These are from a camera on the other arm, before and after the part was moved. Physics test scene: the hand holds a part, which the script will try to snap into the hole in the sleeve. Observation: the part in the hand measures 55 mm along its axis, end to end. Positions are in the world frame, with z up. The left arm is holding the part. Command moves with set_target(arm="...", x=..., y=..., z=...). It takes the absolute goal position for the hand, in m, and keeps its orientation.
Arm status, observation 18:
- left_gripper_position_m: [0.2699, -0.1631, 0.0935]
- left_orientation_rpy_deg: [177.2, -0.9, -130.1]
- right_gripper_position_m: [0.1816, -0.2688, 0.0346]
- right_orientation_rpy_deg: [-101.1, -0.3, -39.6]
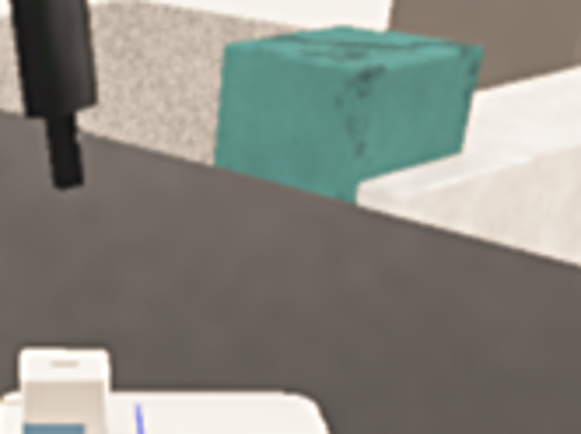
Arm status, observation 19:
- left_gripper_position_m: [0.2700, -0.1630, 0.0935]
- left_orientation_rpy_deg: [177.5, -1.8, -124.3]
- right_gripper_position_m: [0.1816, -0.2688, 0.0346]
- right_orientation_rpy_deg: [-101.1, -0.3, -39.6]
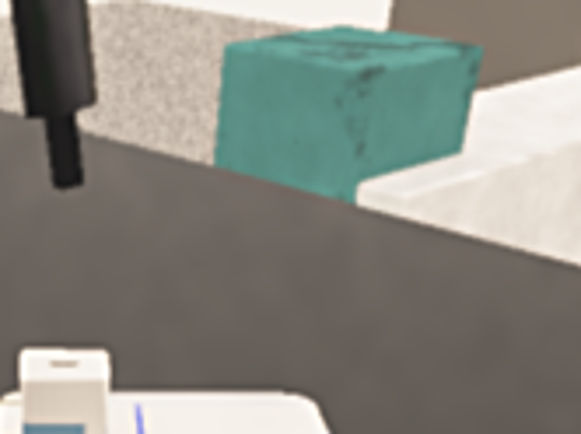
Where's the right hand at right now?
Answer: [0.1816, -0.2688, 0.0346]
